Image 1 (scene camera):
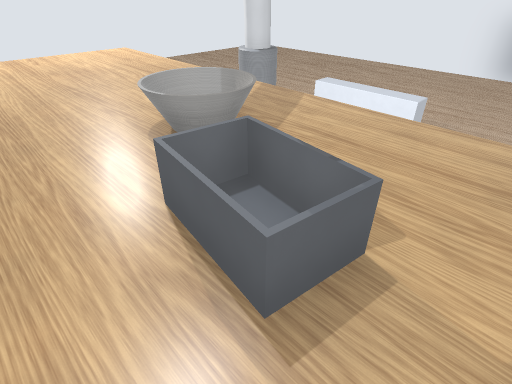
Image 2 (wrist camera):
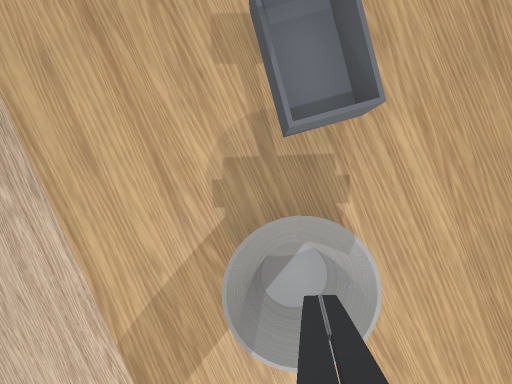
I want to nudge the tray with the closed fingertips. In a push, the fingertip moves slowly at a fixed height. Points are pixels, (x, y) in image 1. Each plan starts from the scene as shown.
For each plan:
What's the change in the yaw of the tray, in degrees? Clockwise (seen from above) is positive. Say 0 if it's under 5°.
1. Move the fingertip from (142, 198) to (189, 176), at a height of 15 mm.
21
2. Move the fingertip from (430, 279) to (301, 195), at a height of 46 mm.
0
